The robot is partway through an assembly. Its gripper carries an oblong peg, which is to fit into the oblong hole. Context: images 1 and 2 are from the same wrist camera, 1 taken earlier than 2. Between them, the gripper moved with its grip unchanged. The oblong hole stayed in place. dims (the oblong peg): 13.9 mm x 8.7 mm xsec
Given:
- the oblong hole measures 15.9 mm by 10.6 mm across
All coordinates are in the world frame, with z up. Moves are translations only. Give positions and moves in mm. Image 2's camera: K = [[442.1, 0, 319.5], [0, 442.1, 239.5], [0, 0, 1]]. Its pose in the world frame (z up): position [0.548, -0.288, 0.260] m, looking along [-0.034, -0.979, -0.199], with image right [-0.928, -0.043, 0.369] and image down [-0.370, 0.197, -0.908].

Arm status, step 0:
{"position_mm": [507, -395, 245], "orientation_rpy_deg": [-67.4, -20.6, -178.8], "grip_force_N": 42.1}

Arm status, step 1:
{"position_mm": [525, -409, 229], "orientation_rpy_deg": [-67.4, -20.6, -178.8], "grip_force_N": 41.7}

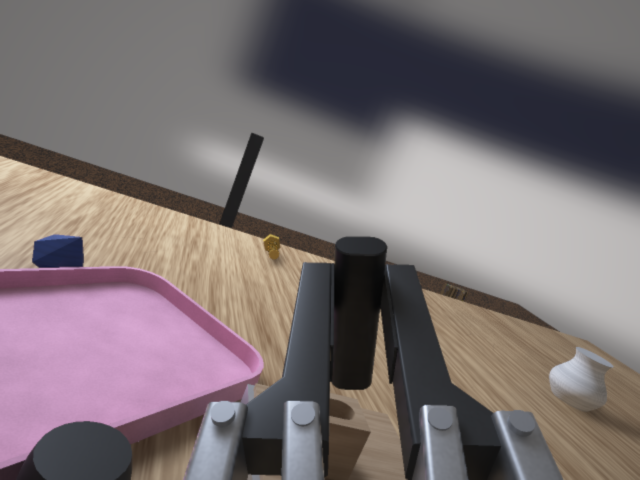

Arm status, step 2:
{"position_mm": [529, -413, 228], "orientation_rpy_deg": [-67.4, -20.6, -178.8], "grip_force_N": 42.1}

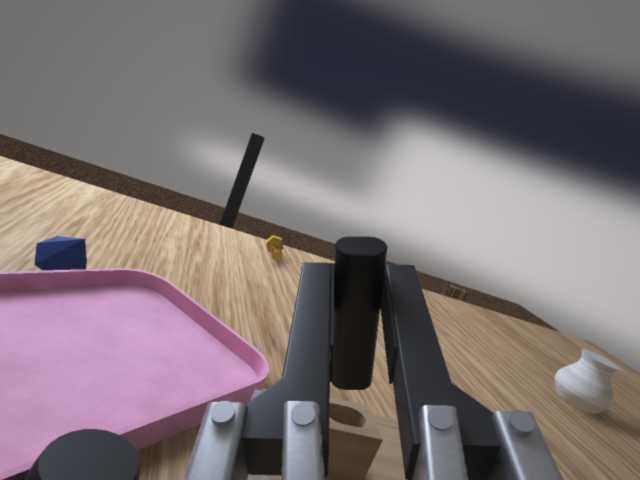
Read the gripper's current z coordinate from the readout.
228

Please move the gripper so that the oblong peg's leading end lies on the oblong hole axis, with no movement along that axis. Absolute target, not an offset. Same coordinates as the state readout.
[525, -414, 228]

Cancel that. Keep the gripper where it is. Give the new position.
[529, -413, 228]

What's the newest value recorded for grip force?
42.1 N
